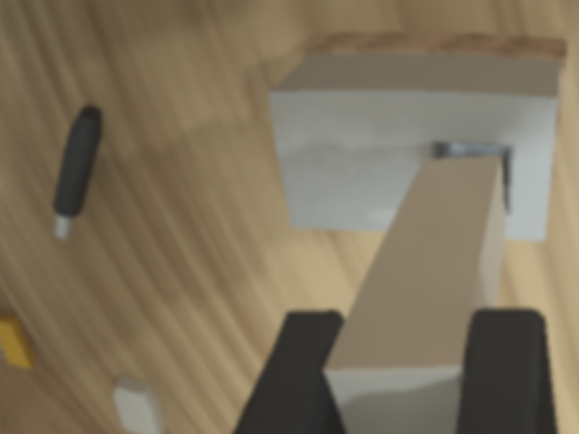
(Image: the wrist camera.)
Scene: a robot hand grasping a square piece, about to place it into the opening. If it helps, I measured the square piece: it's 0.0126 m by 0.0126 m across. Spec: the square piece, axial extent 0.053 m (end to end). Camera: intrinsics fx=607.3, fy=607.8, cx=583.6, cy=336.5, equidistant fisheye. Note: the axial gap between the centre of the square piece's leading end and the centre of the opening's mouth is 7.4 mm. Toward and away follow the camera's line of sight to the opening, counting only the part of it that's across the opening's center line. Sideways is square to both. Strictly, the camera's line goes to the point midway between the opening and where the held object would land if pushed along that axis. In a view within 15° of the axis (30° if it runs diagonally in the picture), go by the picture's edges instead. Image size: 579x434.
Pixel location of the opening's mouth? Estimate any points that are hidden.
(471, 178)
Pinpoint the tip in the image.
(465, 192)
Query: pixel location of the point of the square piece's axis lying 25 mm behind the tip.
(443, 269)
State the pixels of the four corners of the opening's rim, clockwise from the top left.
(435, 144), (509, 148), (506, 211), (437, 207)
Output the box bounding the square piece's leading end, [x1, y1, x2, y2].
[426, 157, 503, 226]
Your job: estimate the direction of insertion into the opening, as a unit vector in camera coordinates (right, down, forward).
[-0.01, -0.69, 0.72]
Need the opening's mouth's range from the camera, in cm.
10.8 cm
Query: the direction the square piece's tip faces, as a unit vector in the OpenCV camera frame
[-0.05, -0.60, 0.80]
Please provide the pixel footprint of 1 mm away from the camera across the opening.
4.9
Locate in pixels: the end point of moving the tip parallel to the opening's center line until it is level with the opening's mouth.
(471, 171)
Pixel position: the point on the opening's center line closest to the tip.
(465, 200)
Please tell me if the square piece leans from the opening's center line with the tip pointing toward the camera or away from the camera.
Away
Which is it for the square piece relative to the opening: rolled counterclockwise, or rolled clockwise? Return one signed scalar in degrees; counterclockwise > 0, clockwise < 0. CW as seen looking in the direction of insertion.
+6
